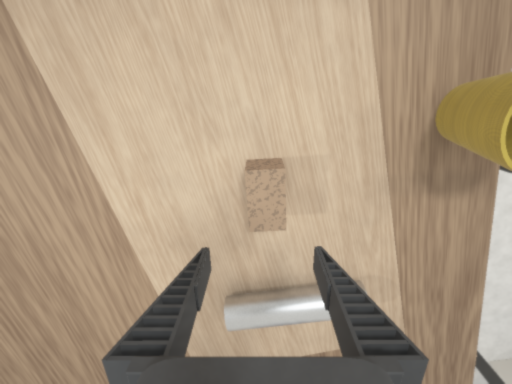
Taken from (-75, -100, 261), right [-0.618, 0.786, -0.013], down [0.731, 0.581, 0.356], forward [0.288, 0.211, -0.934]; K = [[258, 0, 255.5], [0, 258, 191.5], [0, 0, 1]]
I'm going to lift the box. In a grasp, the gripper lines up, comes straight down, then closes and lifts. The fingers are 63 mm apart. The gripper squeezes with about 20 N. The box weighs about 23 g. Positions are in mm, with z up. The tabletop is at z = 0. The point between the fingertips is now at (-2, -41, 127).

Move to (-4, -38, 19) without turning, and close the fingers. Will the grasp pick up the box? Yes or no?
Yes

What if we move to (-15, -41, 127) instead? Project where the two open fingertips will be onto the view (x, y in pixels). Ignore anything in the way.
(222, 244) and (328, 243)

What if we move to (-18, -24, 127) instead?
(247, 255) and (351, 254)

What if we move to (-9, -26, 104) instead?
(238, 244) and (328, 243)

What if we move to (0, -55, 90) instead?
(201, 219) and (286, 218)

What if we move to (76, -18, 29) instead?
(202, 262) and (261, 261)

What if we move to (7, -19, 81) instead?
(236, 245) and (314, 244)

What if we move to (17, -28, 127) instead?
(209, 288) and (306, 287)

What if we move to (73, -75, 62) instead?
(145, 250) and (214, 249)
